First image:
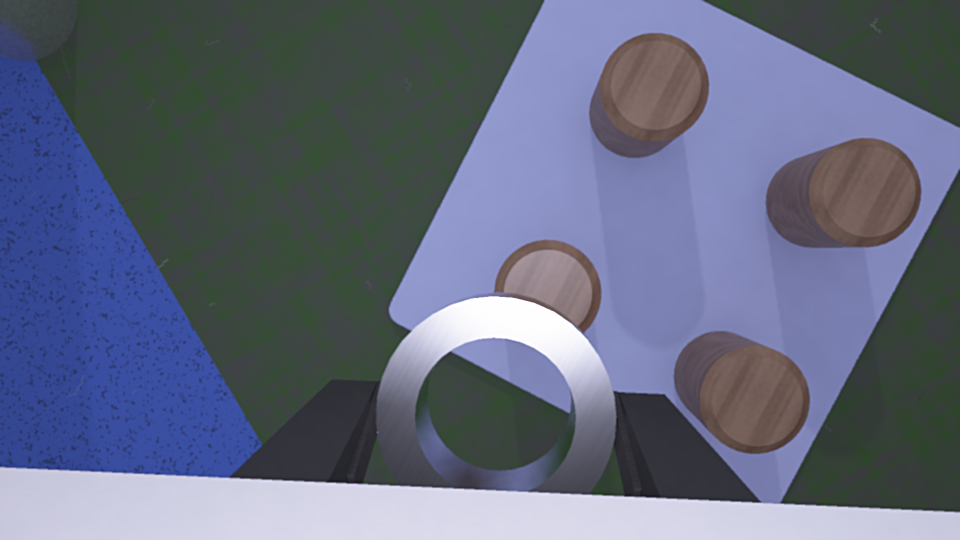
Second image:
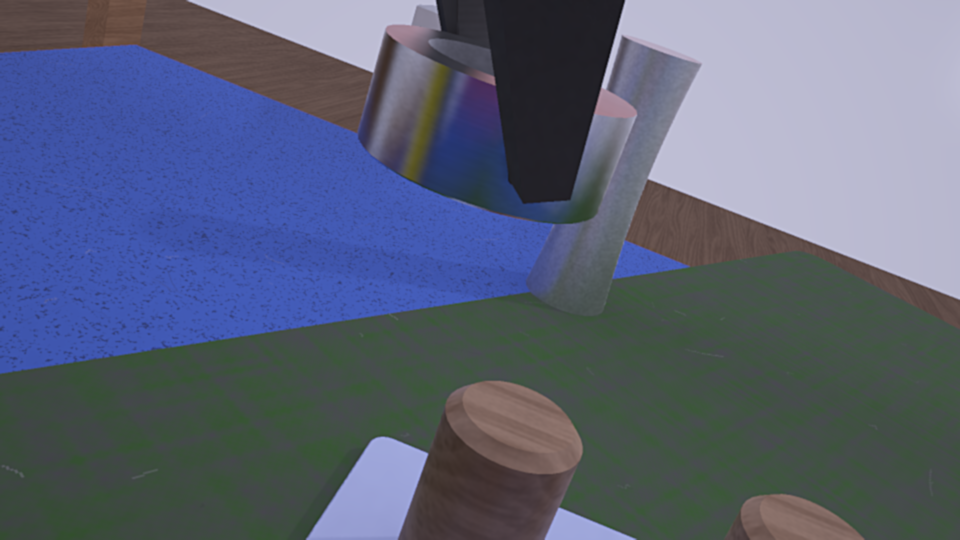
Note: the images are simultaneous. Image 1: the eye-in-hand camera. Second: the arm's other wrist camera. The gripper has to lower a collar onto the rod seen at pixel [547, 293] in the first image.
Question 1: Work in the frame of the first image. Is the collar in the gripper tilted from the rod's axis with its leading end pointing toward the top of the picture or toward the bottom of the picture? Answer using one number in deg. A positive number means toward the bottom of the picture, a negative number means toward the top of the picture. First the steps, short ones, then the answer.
Leading end at (498, 399)
10 mm back along its center line: (496, 411)
If it were straight, that would be at (496, 411)
The difference has a component of 0.0 px toward the top of the picture
At about 6.88 px/mm, that's 0.0 / 6.88 = 0.0 mm
Its tail end leans asin(0.0 / 10) = 0° that way
So: 0
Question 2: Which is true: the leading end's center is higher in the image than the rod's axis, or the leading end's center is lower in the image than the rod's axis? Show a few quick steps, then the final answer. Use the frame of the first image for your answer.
Leading end at (498, 399), rod at (547, 293)
Gap along the axis ≈ 32.3 mm
Pushed straight on, it lands at (505, 369)
Its miss has a component of 75.5 px toward the bottom of the picture
Scale that way ≈ 5.1 px/mm
Offset = 75.5 / 5.1 = 14.8 mm
So: Lower
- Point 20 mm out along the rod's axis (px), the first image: (550, 300)
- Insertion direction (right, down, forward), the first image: [0.05, -0.02, 1.00]
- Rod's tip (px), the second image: (518, 414)
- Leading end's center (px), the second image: (479, 169)
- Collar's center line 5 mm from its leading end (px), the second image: (491, 134)
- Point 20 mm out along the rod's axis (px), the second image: (565, 296)
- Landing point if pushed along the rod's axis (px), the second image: (412, 369)
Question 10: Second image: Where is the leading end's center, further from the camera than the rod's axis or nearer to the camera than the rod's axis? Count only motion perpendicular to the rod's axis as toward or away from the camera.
Further
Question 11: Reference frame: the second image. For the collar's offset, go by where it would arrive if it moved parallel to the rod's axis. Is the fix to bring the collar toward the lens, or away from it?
Toward the lens, 1.6 mm.
